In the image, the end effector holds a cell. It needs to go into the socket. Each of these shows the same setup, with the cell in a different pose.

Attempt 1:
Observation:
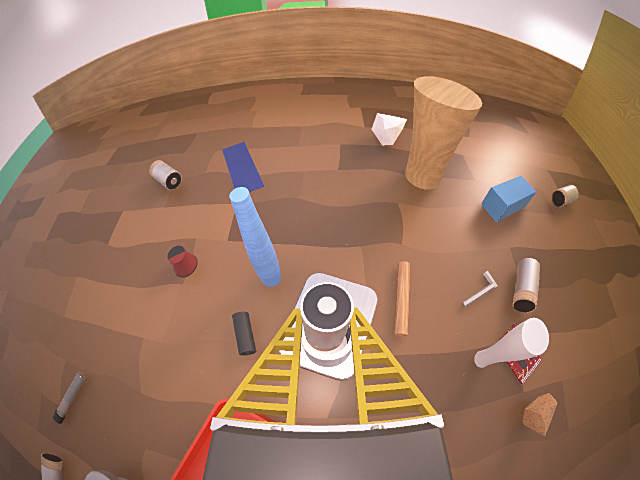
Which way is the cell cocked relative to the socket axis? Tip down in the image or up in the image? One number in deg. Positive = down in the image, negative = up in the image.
+1
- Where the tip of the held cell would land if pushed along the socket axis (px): (325, 332)
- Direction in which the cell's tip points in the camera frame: [0.00, 0.56, 0.83]

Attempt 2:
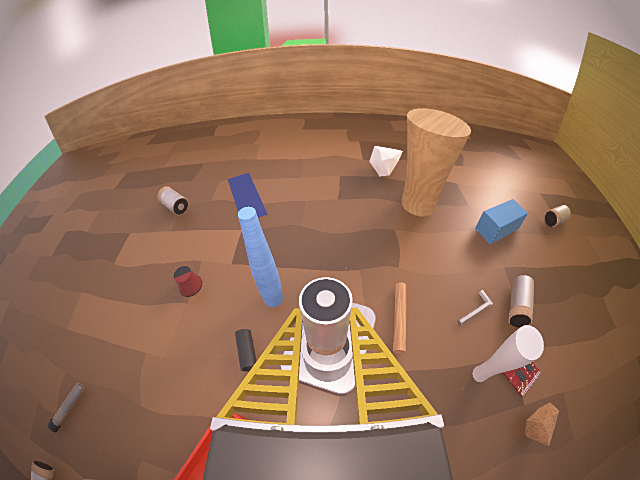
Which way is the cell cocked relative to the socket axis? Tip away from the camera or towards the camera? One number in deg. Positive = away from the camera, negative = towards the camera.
0
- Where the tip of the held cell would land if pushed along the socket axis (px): (326, 342)
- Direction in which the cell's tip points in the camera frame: [0.03, 0.66, 0.75]
